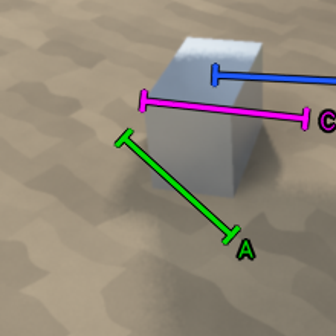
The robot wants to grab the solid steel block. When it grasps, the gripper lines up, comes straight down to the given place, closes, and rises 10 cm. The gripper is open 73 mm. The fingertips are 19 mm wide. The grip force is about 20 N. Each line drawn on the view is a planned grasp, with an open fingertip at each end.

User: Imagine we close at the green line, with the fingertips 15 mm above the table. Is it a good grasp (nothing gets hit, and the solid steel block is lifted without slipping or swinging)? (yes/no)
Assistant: no
